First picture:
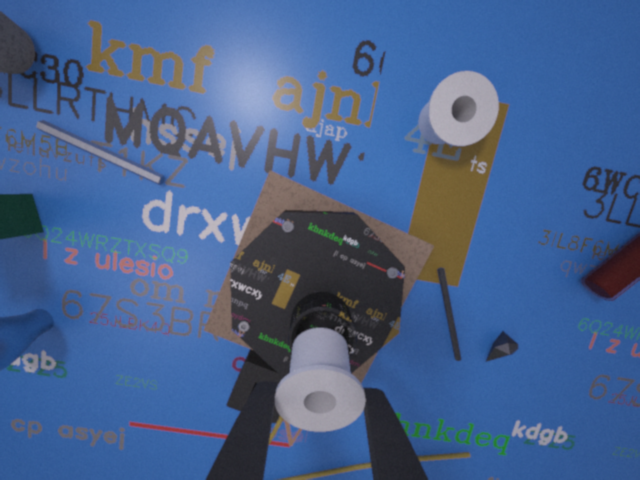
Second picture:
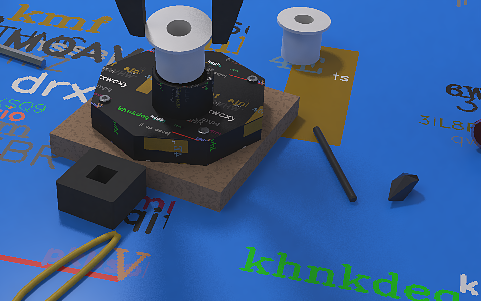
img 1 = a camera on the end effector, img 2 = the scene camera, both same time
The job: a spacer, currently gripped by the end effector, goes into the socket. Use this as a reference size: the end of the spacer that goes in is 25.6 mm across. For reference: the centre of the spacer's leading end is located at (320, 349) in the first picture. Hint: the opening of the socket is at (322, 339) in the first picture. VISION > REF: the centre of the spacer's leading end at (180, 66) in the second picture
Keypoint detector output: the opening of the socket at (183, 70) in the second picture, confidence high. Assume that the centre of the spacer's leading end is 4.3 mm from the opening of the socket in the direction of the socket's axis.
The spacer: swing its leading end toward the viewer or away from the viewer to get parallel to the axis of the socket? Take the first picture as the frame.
Away
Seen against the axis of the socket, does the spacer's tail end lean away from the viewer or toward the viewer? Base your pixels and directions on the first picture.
Away
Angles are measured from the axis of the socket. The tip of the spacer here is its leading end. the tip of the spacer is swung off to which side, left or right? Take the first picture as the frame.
right
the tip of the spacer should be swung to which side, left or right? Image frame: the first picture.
left
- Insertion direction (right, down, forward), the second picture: [-0.06, 0.81, 0.58]
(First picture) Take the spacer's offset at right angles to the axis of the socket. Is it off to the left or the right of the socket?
left
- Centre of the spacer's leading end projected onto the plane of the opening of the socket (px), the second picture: (180, 73)
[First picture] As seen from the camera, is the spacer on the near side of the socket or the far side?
far
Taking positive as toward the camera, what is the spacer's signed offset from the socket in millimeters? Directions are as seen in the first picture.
-2.5 mm
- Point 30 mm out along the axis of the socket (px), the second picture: (184, 20)
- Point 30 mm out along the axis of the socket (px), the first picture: (325, 381)
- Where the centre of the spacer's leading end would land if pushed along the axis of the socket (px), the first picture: (319, 344)
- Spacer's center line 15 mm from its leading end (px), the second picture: (179, 45)
